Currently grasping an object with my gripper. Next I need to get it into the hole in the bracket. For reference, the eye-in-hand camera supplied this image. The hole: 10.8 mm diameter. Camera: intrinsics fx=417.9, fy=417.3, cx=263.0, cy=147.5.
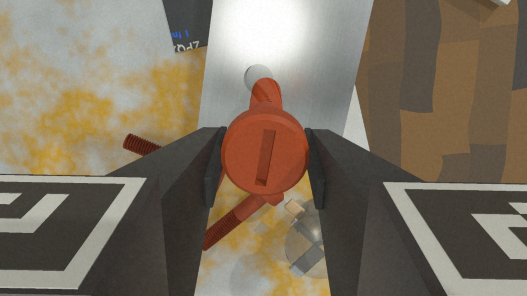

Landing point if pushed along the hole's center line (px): x=268, y=87
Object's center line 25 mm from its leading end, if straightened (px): x=257, y=102
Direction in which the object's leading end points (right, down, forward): [0.01, -0.37, 0.93]
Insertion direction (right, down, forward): [0.11, -0.26, 0.96]
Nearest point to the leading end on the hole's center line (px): x=255, y=81
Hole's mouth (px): x=258, y=79

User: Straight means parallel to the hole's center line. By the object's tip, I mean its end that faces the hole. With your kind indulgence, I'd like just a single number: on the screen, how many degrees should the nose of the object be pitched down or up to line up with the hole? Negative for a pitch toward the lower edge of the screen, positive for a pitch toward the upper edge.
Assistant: -6°

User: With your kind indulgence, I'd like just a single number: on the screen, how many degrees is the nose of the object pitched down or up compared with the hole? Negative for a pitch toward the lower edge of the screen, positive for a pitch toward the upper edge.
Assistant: +6°
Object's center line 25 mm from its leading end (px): x=265, y=111

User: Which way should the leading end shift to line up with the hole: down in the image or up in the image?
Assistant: Up

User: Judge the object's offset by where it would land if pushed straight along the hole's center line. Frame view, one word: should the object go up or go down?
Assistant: up
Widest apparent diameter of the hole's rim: 30 px
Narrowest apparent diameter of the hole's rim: 29 px
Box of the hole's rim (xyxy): [243, 63, 273, 93]

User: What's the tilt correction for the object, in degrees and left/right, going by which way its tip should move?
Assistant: 6° right

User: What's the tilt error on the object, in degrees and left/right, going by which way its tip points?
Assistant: 6° left
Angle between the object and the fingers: 0°
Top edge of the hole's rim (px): x=258, y=63
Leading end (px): x=266, y=91
